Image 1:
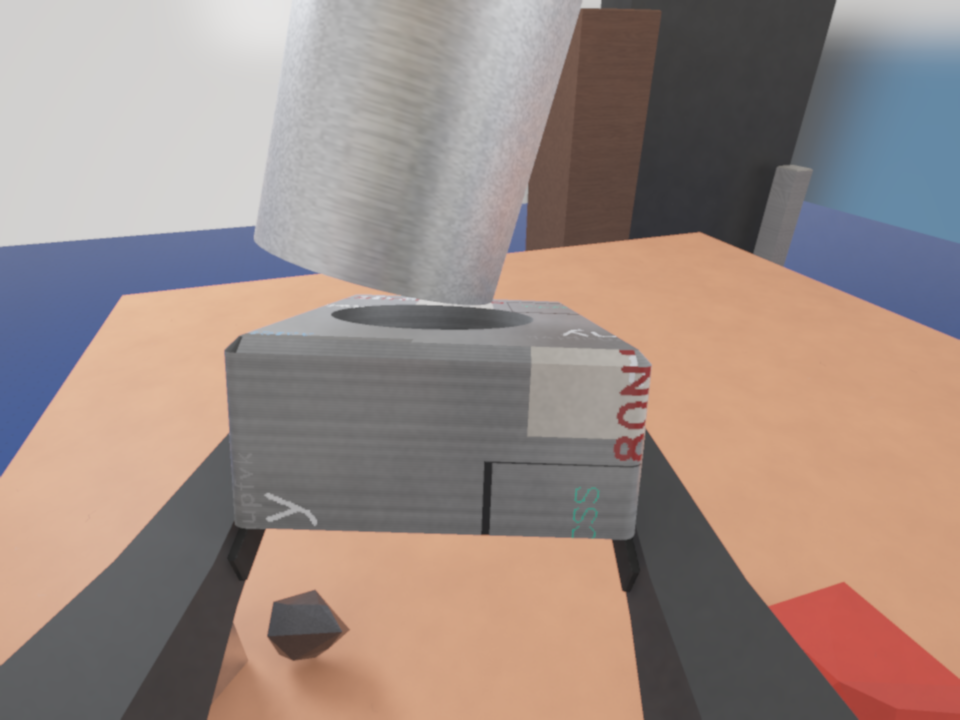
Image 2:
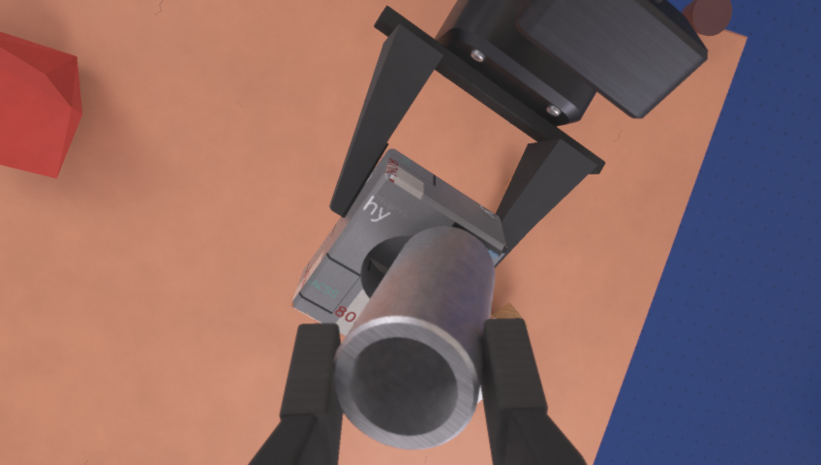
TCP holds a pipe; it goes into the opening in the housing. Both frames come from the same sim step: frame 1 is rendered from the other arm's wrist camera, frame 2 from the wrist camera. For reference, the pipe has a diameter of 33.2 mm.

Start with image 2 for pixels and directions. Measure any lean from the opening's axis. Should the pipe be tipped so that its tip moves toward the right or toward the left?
Its tip should move toward the left.
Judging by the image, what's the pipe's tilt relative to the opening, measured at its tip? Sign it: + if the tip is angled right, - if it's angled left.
9°
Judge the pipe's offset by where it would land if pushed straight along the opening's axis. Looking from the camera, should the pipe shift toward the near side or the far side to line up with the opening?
Far side
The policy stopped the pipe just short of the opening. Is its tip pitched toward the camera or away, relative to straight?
Its tip is pitched away from the camera.
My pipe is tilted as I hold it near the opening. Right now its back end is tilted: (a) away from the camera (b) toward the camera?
b
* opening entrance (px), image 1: (434, 314)
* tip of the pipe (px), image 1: (380, 266)
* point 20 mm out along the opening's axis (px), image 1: (436, 191)
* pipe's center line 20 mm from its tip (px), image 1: (415, 118)
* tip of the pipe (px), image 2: (445, 274)
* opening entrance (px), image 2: (407, 277)
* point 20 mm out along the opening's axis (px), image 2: (405, 311)
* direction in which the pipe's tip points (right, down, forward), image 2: [0.18, -0.28, 0.94]
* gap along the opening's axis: 8.1 mm
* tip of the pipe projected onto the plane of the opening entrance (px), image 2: (444, 261)
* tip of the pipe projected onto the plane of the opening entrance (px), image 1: (380, 323)
